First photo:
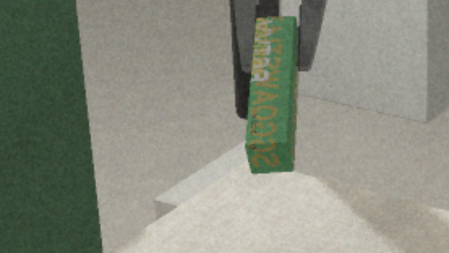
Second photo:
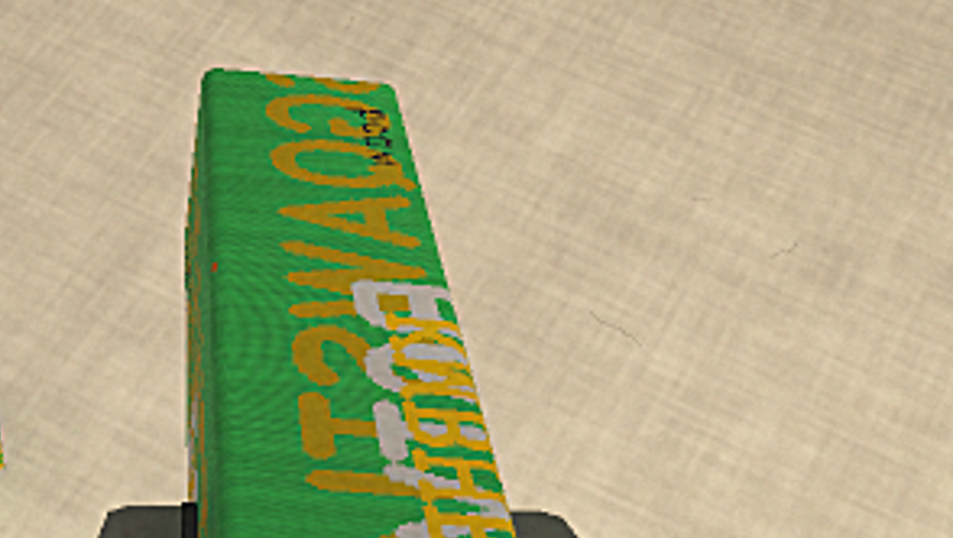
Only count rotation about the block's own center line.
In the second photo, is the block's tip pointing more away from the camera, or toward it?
away
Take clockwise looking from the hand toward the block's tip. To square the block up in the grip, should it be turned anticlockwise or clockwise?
anticlockwise
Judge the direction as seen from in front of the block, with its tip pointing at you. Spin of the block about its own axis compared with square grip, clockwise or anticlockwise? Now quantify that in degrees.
anticlockwise, 5 deg
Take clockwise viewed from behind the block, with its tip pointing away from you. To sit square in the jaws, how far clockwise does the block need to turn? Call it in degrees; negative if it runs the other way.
-5
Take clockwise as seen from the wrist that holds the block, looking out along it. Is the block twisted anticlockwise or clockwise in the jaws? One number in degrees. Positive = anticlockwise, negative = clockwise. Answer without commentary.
-5
